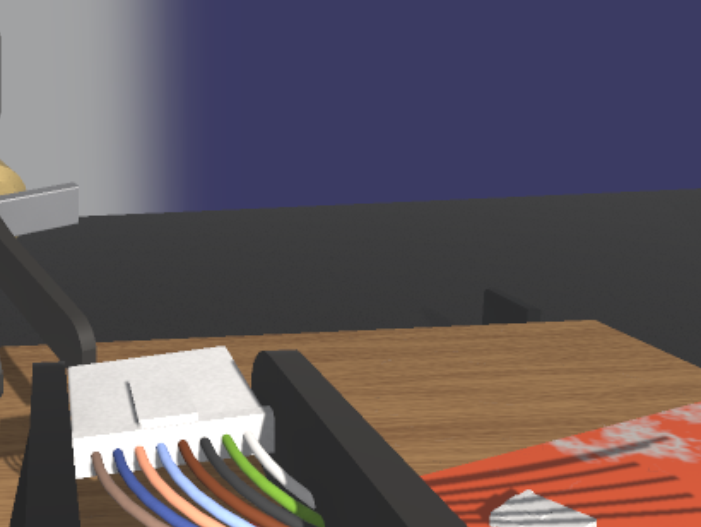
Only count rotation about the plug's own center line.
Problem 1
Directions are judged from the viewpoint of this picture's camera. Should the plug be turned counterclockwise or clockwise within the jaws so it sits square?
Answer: Clockwise
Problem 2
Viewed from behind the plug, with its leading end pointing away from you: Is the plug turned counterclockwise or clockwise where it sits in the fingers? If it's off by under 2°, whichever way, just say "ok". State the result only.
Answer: Counterclockwise
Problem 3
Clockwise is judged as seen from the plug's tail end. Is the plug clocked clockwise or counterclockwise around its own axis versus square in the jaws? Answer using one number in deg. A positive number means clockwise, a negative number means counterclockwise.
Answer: -6
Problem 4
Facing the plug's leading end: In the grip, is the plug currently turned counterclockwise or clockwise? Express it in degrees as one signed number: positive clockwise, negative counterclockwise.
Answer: 6
